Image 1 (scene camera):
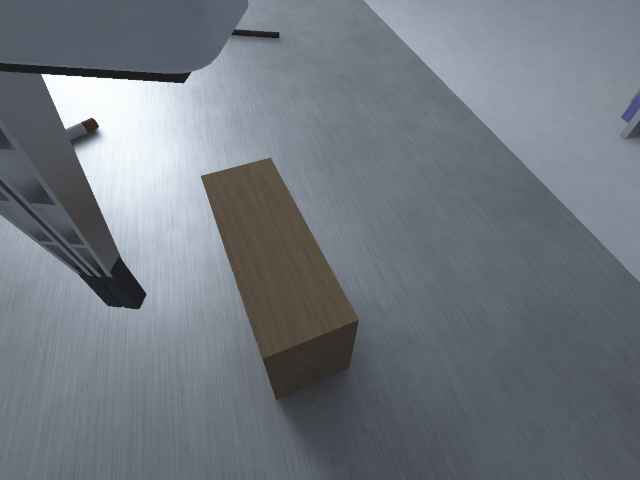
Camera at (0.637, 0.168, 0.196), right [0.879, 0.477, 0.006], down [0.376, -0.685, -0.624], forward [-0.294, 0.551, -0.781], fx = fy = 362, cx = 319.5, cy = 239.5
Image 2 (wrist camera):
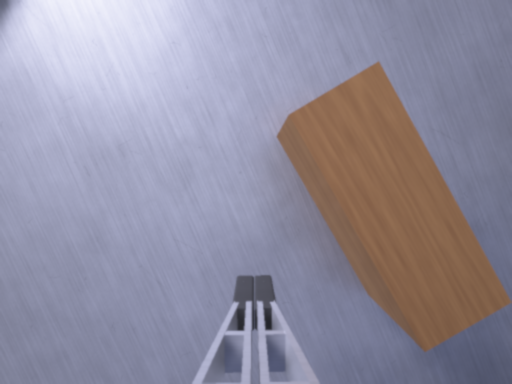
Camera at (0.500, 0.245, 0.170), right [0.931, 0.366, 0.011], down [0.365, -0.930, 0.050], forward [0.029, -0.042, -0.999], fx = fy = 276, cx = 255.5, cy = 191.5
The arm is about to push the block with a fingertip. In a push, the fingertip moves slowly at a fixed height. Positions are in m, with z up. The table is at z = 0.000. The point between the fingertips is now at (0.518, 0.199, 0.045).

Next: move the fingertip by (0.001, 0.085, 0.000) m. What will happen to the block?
It slides, and turns clockwise by about 20° (seen from above).
